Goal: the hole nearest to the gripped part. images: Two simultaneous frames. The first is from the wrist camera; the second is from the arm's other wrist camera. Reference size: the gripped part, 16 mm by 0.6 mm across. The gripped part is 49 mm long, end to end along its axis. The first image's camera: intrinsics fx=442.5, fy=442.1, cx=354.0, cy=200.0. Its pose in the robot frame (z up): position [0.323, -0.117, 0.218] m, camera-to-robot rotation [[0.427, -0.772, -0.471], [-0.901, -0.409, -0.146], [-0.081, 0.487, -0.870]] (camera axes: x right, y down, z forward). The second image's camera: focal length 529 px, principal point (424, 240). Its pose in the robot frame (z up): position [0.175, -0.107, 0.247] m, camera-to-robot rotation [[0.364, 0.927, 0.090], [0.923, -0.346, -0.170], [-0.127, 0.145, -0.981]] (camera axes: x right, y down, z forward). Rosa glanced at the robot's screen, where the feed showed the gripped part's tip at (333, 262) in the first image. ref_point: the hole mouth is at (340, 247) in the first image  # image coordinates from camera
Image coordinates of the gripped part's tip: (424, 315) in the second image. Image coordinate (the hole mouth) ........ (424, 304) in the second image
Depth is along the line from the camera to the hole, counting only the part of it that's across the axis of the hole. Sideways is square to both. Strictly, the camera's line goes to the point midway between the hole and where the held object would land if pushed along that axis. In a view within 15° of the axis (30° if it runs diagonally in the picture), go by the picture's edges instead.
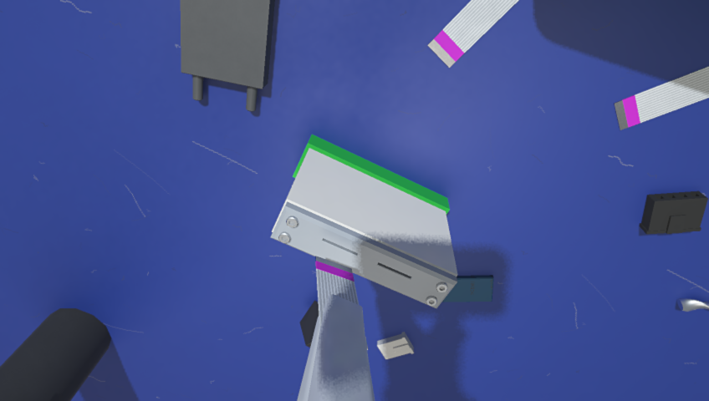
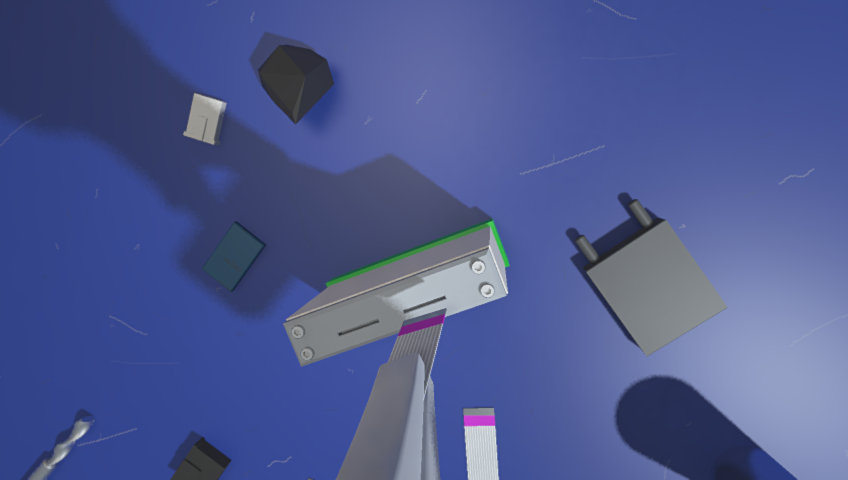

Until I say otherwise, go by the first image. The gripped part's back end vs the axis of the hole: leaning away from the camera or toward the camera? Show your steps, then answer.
Tip at (333, 262)
20 mm back along its center line: (337, 290)
If it were straight, that would be at (327, 295)
The difference has a component of 6.6 px toward the camera
At about 2.08 px/mm, that's 6.6 / 2.08 = 3.2 mm
Its back end leans asin(3.2 / 20) = 9° that way, so its tip points away from the camera
Answer: toward

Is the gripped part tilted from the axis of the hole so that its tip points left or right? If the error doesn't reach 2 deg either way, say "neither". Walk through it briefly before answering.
Tip at (333, 262)
20 mm back along its center line: (337, 290)
If it were straight, that would be at (327, 295)
The difference has a component of 9.1 px right
At about 2.73 px/mm, that's 9.1 / 2.73 = 3.3 mm
Its back end leans asin(3.3 / 20) = 9° that way, so its tip points left
Answer: left
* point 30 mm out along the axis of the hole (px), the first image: (331, 293)
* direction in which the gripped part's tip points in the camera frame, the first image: [-0.11, -0.37, 0.92]
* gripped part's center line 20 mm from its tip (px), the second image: (414, 347)
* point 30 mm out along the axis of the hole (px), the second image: (411, 330)
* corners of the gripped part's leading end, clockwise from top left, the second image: (403, 320), (445, 307), (446, 309), (404, 322)
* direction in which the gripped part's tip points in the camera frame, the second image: [0.16, -0.36, 0.92]
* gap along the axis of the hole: 12.9 mm
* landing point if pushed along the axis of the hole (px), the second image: (429, 305)
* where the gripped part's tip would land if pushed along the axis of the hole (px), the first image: (337, 244)

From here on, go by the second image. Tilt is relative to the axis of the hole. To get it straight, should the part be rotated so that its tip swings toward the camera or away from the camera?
Away from the camera

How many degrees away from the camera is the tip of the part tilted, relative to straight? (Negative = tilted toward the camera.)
-13°

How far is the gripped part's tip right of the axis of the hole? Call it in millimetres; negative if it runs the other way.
1.8

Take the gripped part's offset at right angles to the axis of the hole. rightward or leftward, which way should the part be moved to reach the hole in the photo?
leftward
